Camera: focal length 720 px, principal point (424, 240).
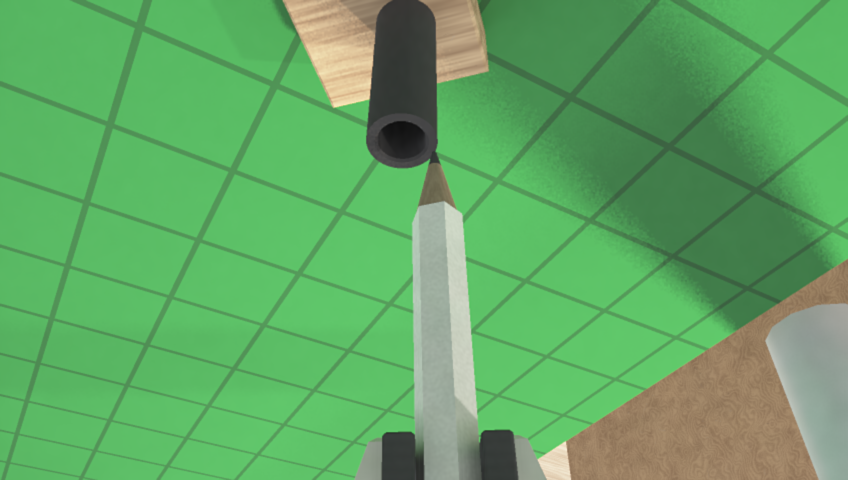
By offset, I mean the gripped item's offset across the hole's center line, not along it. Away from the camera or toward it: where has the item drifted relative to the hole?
Away from it
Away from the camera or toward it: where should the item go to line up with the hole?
Toward it
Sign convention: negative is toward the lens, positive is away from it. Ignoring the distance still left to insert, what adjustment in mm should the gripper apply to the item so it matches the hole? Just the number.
-1.7
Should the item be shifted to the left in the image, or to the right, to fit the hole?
It should be shifted to the left.
